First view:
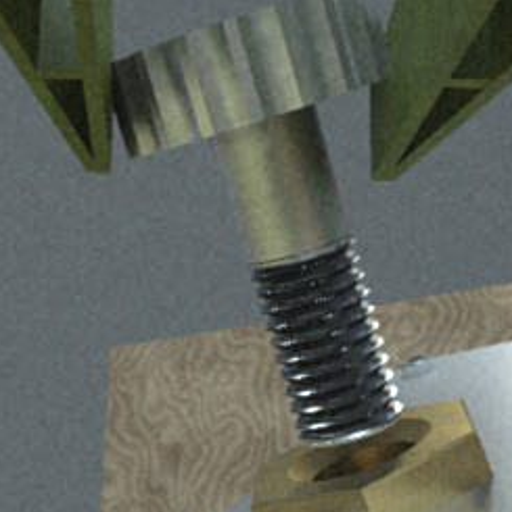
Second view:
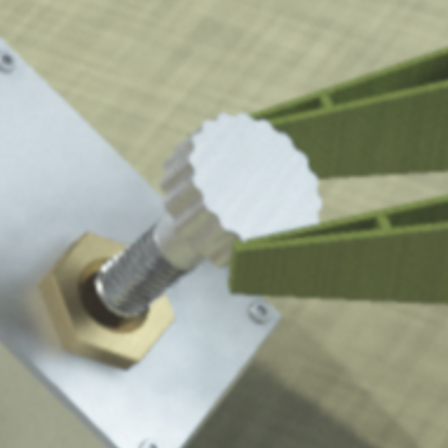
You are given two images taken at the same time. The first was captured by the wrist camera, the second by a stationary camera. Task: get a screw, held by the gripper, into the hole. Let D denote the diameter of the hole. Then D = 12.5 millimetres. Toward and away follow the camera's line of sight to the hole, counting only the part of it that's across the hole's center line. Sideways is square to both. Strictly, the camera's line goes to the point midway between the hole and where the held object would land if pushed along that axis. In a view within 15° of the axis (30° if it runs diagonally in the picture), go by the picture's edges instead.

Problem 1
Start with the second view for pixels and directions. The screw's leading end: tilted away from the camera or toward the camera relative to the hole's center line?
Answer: toward
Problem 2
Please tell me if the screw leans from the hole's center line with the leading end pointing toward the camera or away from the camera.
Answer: toward
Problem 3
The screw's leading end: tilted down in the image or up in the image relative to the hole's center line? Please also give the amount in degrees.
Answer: 2 deg down
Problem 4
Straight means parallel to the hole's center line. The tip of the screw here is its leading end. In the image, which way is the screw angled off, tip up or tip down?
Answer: Tip down
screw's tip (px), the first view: (350, 428)
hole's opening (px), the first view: (358, 449)
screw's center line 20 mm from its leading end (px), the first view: (300, 256)
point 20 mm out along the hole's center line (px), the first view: (294, 282)
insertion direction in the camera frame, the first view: [0.37, 0.92, 0.14]
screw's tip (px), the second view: (121, 290)
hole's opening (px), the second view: (114, 295)
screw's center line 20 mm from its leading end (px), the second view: (178, 244)
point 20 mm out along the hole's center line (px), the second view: (169, 255)
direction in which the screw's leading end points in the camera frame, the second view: [-0.41, 0.40, 0.82]
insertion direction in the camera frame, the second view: [-0.38, 0.34, 0.86]
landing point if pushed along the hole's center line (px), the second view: (114, 295)
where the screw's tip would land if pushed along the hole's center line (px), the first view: (358, 449)
